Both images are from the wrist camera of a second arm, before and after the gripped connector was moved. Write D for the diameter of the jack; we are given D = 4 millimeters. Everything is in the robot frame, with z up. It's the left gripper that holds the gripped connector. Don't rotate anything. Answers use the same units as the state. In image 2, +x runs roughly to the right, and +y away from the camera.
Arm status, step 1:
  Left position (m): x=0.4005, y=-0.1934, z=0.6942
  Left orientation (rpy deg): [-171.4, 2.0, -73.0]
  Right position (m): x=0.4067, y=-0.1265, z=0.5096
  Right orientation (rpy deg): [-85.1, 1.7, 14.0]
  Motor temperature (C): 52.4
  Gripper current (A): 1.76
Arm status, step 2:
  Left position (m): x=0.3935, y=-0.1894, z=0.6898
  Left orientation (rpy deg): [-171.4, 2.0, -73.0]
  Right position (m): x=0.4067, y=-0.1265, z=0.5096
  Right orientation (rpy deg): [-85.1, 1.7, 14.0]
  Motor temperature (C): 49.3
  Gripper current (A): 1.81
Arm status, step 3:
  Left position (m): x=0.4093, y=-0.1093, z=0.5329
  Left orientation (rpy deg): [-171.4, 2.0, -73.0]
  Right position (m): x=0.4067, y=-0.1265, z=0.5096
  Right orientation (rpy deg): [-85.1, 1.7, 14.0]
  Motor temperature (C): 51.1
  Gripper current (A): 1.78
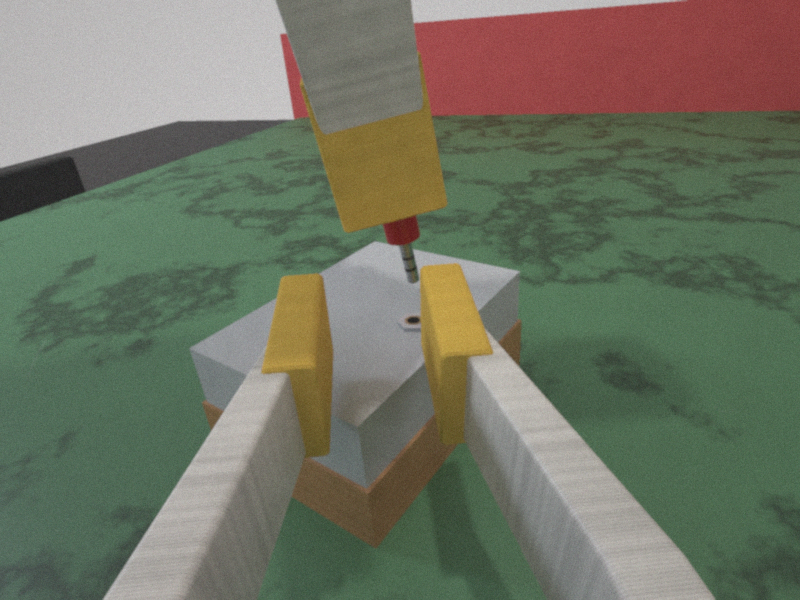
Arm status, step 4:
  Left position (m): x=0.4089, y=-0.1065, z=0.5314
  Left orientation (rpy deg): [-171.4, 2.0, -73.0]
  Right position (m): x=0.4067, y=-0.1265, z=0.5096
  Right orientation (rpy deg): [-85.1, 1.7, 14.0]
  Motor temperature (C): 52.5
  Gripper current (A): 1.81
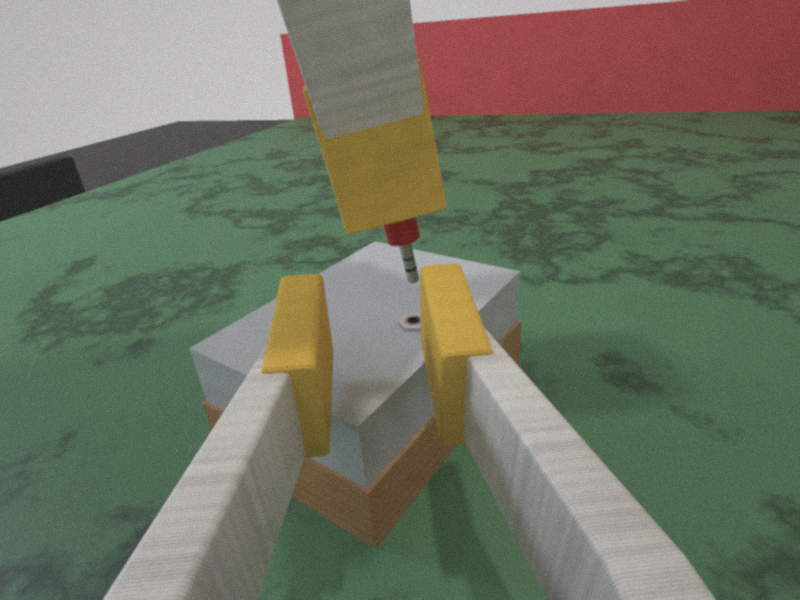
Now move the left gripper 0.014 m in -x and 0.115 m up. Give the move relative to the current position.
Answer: x=-0.0140, y=0.0000, z=0.1150

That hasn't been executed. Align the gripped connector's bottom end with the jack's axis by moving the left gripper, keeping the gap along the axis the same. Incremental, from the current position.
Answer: x=-0.0010, y=0.0005, z=0.0000

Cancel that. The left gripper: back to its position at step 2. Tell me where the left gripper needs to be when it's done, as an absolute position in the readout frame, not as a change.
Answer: x=0.3935, y=-0.1894, z=0.6898
